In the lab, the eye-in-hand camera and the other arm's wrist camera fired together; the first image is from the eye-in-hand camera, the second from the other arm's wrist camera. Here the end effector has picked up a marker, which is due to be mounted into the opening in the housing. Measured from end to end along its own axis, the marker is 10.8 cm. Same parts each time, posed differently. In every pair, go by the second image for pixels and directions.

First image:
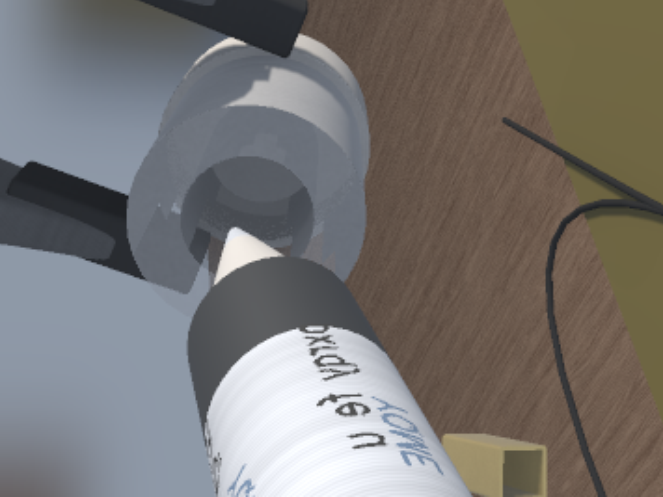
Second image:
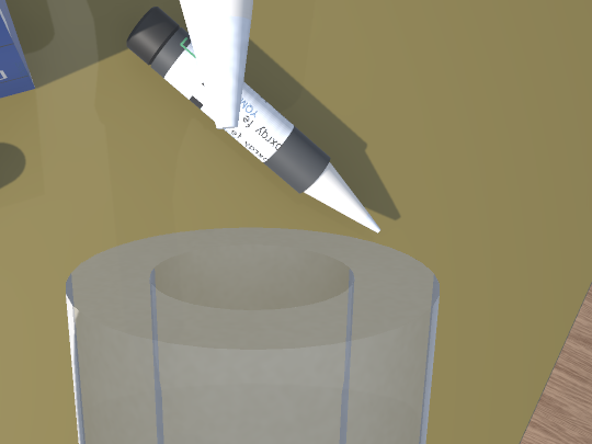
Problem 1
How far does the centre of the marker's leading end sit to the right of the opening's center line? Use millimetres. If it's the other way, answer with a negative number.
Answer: -2
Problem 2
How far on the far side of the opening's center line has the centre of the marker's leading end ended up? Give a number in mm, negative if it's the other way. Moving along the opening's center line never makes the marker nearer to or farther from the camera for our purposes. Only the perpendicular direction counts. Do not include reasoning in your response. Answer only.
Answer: -1
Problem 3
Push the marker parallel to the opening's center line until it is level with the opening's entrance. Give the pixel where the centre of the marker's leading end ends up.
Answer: (228, 278)
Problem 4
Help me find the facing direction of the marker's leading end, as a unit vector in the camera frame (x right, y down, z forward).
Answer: [0.08, 0.99, 0.11]

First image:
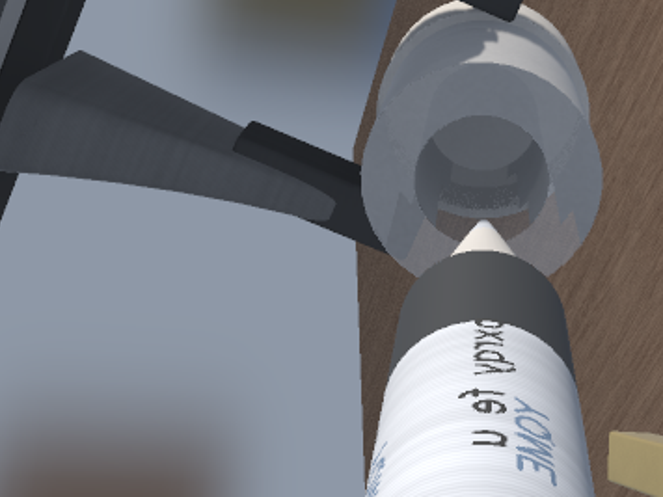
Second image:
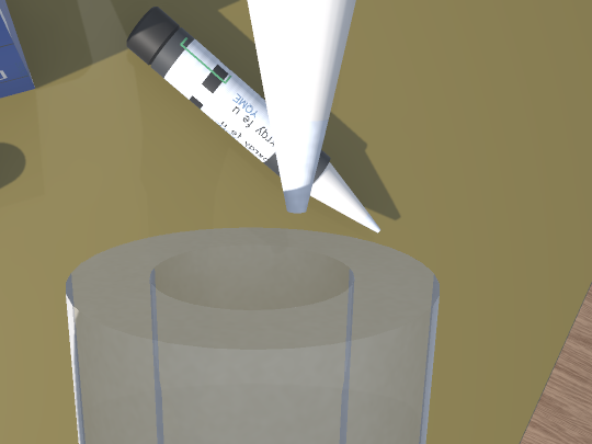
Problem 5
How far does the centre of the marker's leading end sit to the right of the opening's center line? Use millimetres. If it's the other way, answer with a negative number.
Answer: 4
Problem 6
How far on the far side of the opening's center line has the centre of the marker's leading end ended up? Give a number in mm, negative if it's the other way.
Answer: 2
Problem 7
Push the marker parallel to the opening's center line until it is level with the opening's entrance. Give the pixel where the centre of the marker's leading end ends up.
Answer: (295, 265)
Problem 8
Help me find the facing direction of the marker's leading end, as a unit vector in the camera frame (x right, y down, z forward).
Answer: [0.00, 0.95, 0.30]

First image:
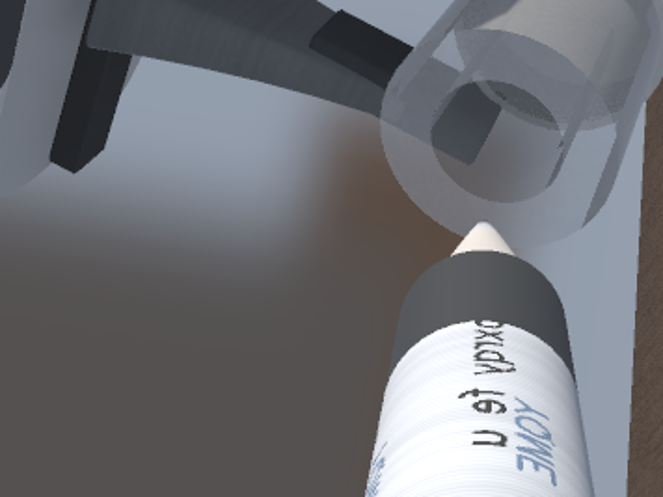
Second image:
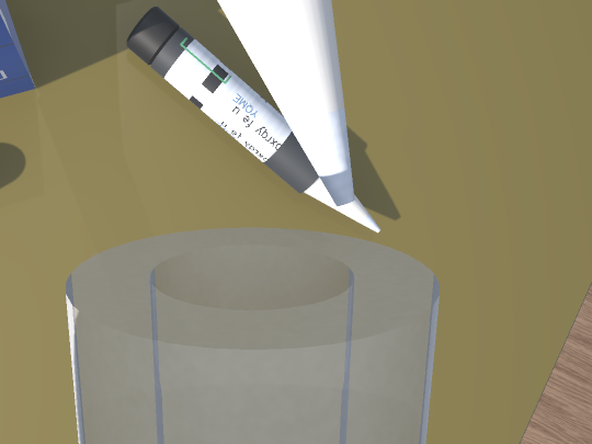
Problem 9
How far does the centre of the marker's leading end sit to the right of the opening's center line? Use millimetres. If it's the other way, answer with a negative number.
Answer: 8
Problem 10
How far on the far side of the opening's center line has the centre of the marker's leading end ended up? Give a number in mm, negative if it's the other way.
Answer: 4
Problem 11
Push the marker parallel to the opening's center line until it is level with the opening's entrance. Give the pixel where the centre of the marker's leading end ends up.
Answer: (343, 260)
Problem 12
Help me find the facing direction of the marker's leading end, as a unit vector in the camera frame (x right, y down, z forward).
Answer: [0.34, 0.93, 0.14]

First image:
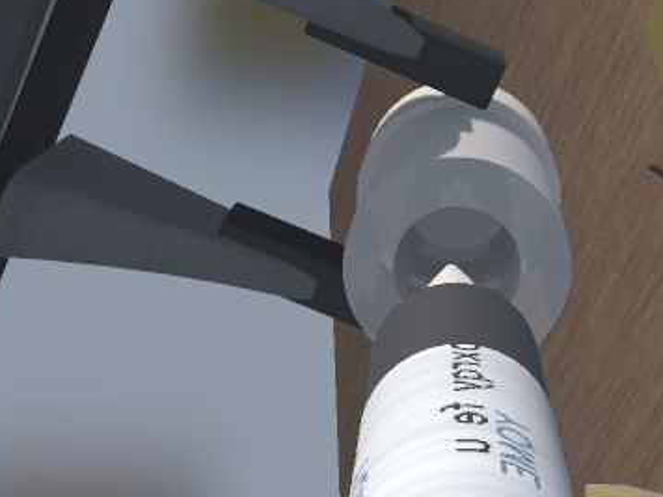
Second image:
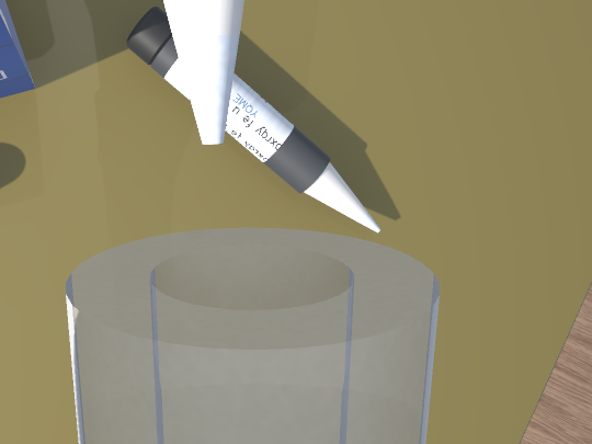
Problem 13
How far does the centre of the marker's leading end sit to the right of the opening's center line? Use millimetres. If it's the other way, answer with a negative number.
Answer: -3
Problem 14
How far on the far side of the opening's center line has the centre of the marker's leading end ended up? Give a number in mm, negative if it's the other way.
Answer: -2
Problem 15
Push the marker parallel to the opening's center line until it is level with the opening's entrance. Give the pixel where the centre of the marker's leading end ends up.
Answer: (215, 280)
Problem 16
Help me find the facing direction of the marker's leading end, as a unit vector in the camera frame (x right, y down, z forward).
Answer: [0.05, 0.95, 0.29]

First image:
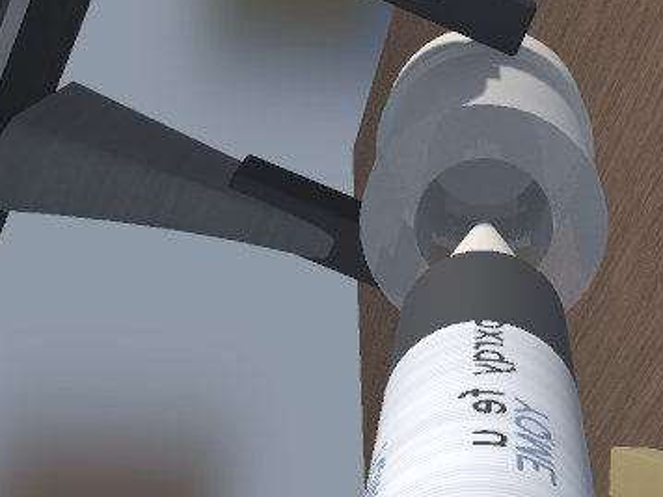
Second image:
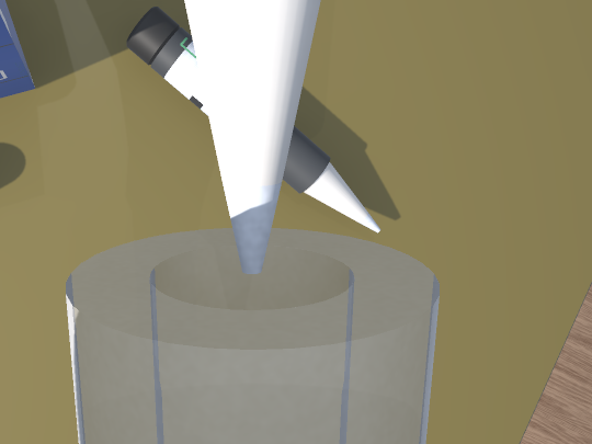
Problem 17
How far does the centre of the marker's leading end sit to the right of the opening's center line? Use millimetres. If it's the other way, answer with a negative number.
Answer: 0
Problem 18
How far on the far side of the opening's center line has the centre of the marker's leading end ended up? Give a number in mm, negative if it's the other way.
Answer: 0
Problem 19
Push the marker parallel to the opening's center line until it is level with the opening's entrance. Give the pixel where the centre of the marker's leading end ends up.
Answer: (251, 272)
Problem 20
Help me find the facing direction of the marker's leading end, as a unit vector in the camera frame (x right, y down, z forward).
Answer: [0.00, 0.95, 0.30]

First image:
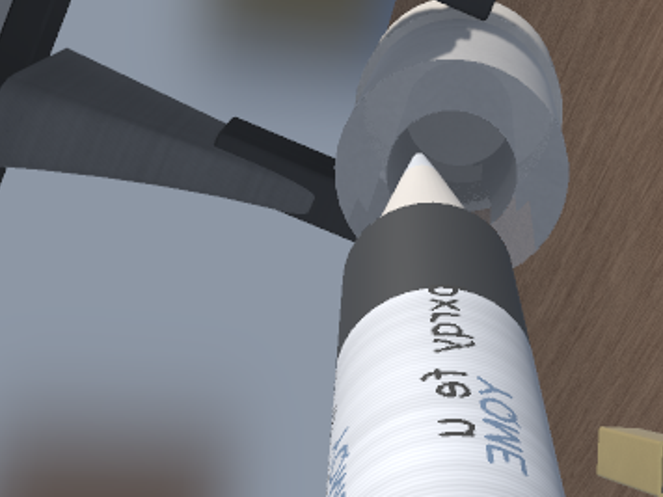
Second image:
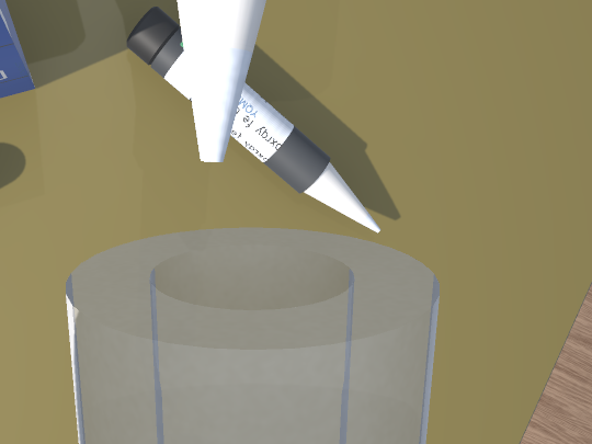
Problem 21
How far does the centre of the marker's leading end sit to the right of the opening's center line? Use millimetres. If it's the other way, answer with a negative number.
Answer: -3
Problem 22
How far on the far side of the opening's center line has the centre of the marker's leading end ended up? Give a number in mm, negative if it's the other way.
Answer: -5
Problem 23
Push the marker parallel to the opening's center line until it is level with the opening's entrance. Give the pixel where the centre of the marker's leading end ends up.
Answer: (213, 294)
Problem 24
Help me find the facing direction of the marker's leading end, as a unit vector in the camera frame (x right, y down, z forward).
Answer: [-0.07, 0.98, 0.18]
